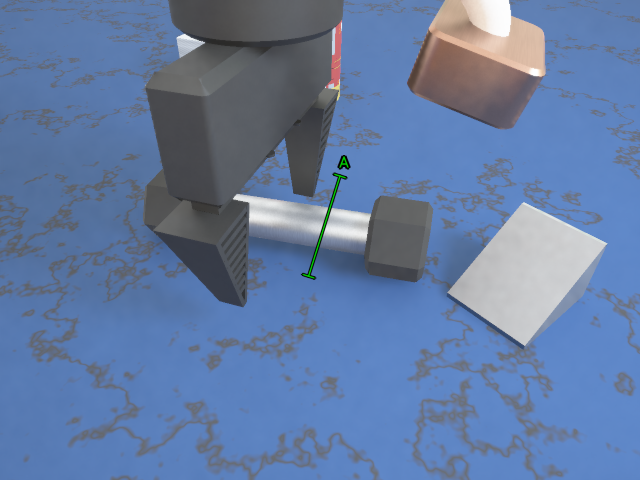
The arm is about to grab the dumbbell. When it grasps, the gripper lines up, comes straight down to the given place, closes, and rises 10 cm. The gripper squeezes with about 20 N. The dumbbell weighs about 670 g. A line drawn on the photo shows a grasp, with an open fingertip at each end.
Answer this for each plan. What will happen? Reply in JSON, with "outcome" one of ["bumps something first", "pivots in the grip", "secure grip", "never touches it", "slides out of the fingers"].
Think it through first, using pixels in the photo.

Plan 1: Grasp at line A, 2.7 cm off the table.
Open fingertips: (308, 276) and (339, 176)
Way in: clear.
The fingers overlap it by 0.5 cm from their tips.
They meet a corner or a slope.
That's too steep for friction to hold.
Answer: {"outcome": "slides out of the fingers"}
